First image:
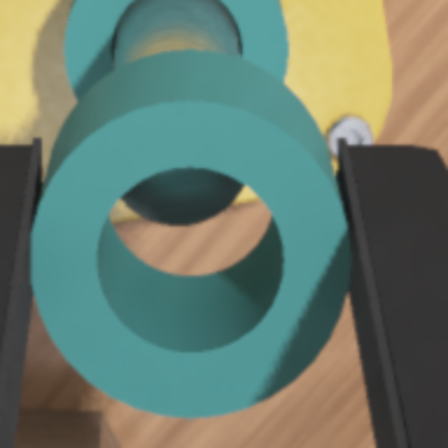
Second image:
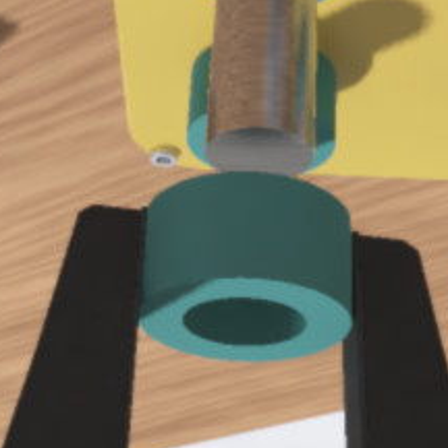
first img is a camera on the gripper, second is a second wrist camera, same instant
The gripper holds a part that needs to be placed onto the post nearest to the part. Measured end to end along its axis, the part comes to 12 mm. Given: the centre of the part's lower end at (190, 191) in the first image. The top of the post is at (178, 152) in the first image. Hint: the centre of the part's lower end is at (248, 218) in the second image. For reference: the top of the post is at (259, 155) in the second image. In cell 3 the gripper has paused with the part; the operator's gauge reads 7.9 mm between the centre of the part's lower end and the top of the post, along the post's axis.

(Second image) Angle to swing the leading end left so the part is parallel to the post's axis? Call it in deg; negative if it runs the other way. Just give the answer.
-0.7
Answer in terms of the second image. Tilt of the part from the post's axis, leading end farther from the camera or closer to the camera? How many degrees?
Closer, 0.2°
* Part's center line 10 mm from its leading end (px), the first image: (190, 248)
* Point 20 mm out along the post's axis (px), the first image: (179, 262)
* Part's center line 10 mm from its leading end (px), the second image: (245, 306)
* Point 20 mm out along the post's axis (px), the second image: (251, 326)
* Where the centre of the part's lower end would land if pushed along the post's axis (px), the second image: (251, 154)
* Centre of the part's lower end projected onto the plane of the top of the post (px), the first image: (189, 153)
